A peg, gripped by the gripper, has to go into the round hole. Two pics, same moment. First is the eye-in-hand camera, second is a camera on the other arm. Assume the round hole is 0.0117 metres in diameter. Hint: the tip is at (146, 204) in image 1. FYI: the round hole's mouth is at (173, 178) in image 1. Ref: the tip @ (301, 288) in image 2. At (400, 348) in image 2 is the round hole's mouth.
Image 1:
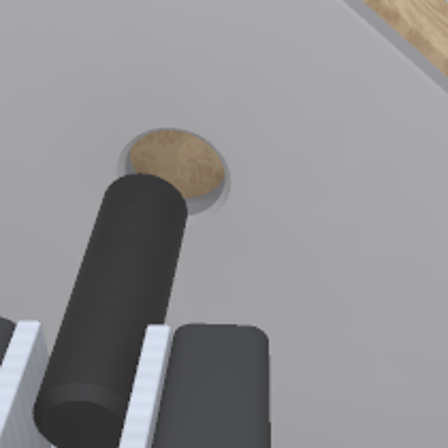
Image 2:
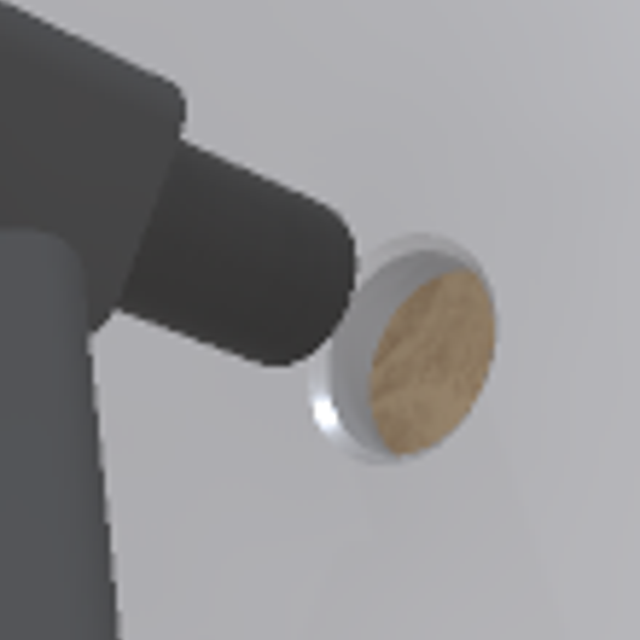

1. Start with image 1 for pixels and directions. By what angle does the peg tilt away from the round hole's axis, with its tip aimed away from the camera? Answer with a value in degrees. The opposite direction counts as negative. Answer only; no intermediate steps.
0
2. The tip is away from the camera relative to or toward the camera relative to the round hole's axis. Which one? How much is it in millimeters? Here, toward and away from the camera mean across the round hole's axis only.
0 mm
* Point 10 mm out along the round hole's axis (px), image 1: (161, 229)
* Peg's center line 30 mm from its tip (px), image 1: (93, 400)
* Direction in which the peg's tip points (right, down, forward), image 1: [0.03, -0.67, 0.74]
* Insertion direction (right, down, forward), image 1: [0.03, -0.67, 0.74]
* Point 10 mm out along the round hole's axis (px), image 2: (281, 300)
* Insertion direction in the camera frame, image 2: [0.73, 0.27, 0.63]
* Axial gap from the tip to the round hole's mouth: 7 mm
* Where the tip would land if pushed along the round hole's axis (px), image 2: (382, 321)
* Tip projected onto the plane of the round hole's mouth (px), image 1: (156, 169)
